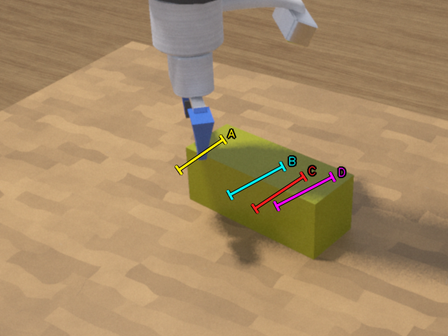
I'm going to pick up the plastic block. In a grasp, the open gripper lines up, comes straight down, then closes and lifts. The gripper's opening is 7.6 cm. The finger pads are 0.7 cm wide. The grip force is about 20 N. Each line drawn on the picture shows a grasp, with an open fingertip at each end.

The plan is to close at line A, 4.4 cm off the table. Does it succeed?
No.
